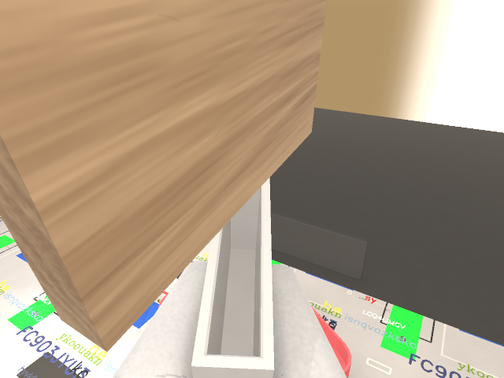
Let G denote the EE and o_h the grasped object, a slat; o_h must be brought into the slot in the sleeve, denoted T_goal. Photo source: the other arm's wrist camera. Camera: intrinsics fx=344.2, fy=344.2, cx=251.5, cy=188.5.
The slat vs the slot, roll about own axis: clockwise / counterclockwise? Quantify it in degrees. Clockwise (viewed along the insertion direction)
clockwise, 28°
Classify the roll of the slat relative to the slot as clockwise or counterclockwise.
clockwise
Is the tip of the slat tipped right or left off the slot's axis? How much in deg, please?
right, 2°
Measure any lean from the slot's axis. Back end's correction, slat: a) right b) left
a
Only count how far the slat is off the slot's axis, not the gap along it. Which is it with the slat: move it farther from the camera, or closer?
Move it farther from the camera, 11.7 mm.
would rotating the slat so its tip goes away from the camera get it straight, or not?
yes
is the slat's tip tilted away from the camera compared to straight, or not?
no
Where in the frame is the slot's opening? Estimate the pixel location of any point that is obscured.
(241, 232)
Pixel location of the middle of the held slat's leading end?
(226, 197)
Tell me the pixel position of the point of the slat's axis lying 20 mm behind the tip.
(217, 43)
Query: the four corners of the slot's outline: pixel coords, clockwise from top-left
(230, 161), (261, 163), (260, 355), (206, 353)
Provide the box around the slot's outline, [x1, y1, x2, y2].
[206, 161, 261, 355]
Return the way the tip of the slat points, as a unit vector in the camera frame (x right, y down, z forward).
[0.00, 0.80, 0.60]
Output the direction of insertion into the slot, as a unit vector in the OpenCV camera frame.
[-0.04, 0.77, 0.63]
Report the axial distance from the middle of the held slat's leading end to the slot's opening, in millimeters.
19.2 mm
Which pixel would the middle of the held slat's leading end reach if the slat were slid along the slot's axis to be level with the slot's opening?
(226, 281)
